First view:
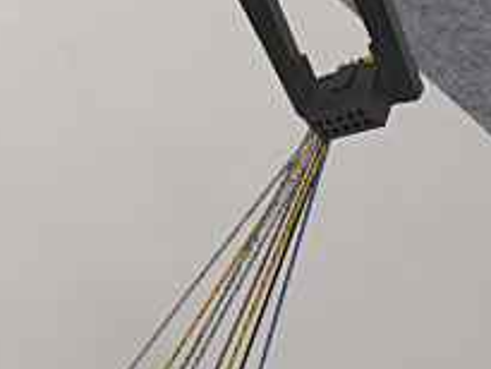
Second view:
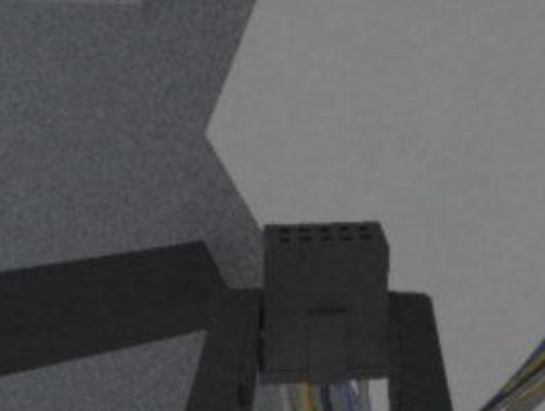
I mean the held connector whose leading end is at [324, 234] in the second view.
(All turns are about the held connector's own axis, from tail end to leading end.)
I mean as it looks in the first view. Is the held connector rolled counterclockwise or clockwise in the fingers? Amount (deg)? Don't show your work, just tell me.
7.5 degrees counterclockwise

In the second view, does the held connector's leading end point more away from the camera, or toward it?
Toward
